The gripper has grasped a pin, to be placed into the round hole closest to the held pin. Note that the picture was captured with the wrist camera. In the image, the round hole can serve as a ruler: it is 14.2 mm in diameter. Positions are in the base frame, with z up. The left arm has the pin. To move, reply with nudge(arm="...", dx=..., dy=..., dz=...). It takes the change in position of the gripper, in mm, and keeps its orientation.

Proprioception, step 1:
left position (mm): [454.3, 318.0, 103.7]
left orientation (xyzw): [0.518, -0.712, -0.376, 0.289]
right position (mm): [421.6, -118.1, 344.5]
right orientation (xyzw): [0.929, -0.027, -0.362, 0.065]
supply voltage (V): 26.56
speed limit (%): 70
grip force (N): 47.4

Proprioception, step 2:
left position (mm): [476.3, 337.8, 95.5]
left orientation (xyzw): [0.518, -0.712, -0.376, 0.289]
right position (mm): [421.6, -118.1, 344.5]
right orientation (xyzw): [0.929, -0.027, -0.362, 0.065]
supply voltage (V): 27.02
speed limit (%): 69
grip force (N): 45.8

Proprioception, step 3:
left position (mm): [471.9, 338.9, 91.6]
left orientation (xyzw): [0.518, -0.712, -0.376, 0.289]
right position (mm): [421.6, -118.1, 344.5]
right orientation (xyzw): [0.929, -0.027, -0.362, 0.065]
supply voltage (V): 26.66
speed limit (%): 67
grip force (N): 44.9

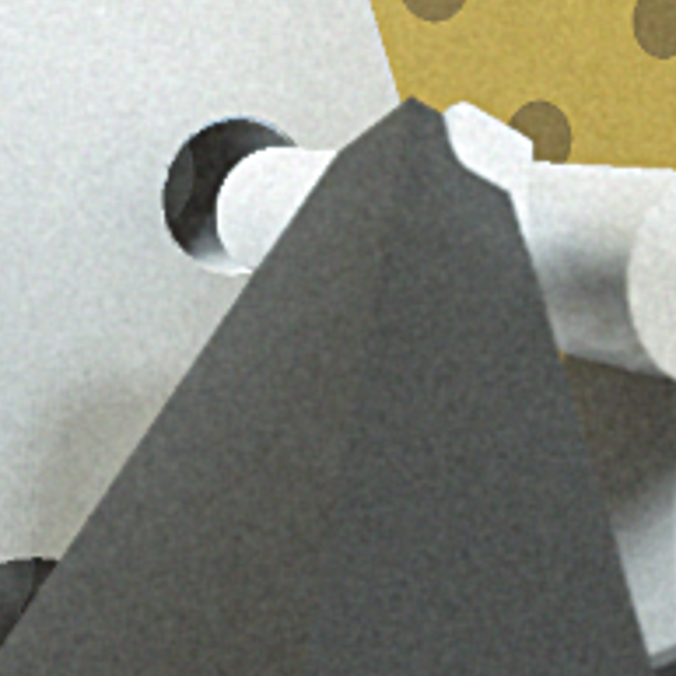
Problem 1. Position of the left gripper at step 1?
[454.3, 318.0, 103.7]
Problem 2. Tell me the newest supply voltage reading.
26.66 V
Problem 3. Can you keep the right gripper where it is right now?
nudge(arm="right", dx=0.0, dy=0.0, dz=0.0)
